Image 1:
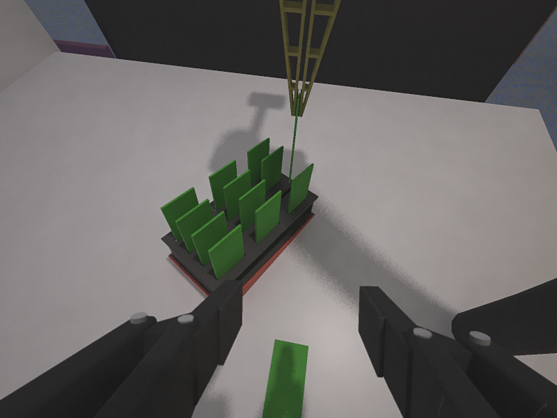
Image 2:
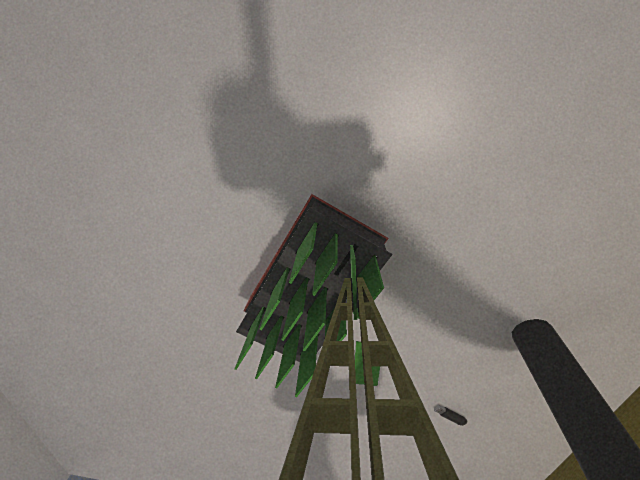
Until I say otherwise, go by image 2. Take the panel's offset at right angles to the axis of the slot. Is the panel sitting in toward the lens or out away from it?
in

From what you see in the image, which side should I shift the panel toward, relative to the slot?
The left

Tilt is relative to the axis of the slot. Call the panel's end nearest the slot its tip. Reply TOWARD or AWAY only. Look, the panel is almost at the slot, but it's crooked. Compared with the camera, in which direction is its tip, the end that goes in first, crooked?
AWAY

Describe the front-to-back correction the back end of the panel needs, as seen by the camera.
Leaning away from the camera

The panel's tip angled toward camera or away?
away

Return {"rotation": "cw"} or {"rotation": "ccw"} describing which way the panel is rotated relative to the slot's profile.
{"rotation": "ccw"}
